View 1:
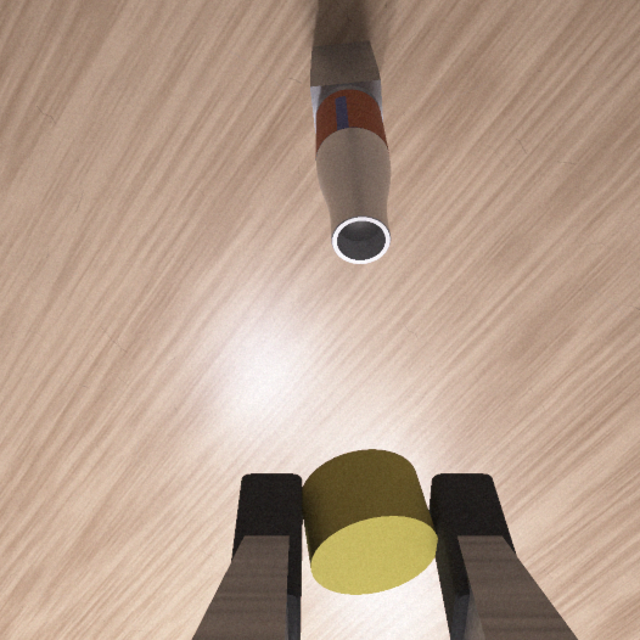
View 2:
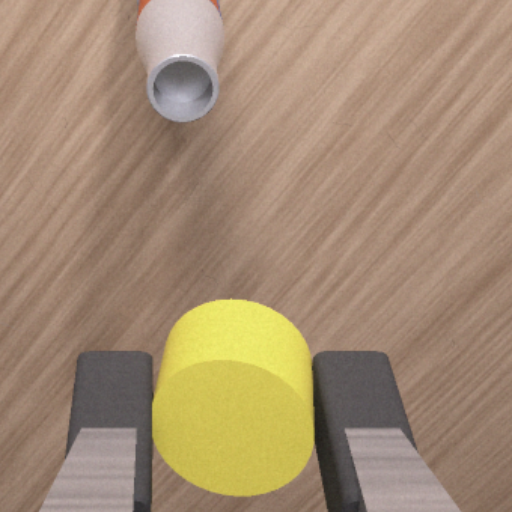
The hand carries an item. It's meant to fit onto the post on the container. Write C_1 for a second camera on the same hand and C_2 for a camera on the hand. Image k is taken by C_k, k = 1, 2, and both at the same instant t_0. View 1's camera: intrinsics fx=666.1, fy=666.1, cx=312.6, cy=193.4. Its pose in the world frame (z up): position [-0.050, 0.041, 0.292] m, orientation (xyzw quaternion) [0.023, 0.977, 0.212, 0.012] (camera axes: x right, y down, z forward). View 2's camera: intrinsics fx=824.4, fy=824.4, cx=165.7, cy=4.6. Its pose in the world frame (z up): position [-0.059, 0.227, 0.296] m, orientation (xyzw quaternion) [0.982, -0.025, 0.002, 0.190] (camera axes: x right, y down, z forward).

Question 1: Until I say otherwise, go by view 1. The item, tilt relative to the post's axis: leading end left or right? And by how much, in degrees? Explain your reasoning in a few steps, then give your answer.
Leading end at (358, 488)
10 mm back along its center line: (371, 542)
If it were straight, that would be at (362, 543)
The difference has a component of 9.3 px right
At about 6.16 px/mm, that's 9.3 / 6.16 = 1.5 mm
Its back end leans asin(1.5 / 10) = 9° that way, so its leading end points left
Answer: left, 9°
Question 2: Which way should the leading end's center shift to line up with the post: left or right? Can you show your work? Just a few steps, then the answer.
Leading end at (358, 488), post at (361, 240)
Gap along the axis ≈ 86.0 mm
Pushed straight on, it lands at (341, 215)
Its miss has a component of 17.7 px left
Scale that way ≈ 3.47 px/mm
Offset = 17.7 / 3.47 = 5.1 mm
Answer: right
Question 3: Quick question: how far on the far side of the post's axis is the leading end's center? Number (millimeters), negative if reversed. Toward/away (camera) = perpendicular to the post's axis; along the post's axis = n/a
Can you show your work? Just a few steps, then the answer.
View 1: leading end at (358, 488), post at (361, 240)
View 2: leading end at (237, 362), post at (183, 89)
Let g be the gap along the axis, d the offset away from view 1's camera, and s the offset to the right in view 1
s ≈ -5.1 mm
In view 1 it looks 43.0 mm out along the axis: 0.59 g + 0.81 d + 0.02 s = 43.0
In view 2 it looks 38.6 mm out along the axis: 0.35 g - 0.94 d + 0.04 s = 38.6
Solving: g = 85.8 mm, d = -9.3 mm
Answer: -9.3
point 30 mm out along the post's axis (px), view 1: (368, 310)
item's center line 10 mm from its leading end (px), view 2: (232, 414)
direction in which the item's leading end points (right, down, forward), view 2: [0.15, -0.27, 0.95]
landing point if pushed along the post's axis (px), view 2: (207, 123)
